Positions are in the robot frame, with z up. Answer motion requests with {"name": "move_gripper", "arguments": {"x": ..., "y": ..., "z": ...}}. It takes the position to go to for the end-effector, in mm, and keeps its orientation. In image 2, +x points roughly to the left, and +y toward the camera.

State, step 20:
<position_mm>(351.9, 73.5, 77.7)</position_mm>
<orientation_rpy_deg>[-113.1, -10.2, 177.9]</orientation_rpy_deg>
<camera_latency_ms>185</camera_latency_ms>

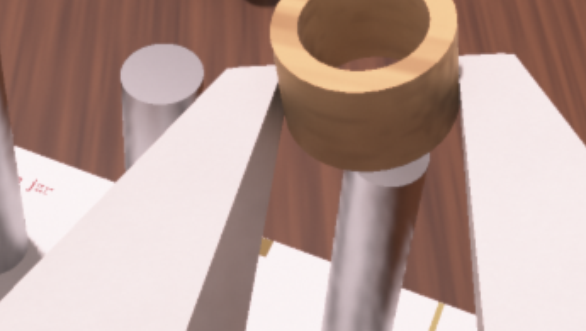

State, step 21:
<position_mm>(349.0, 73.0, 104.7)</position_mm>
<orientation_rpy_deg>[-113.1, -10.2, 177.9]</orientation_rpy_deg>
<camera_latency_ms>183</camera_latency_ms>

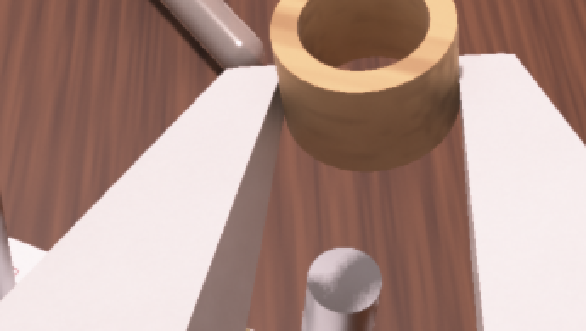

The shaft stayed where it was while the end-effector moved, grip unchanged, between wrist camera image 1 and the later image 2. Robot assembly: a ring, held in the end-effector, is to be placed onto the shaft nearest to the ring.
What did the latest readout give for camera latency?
183 ms
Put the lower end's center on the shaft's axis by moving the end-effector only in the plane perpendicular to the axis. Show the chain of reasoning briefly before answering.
Now at (349.0, 73.0, 104.7)
Move by (0.4, 3.2, 0.0)
x: 349.0 + 0.4 = 349.4
y: 73.0 + 3.2 = 76.2
z: 104.7 + 0.0 = 104.7
So: {"name": "move_gripper", "arguments": {"x": 349.4, "y": 76.2, "z": 104.7}}
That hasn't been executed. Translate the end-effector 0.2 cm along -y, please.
{"name": "move_gripper", "arguments": {"x": 349.0, "y": 71.0, "z": 104.7}}
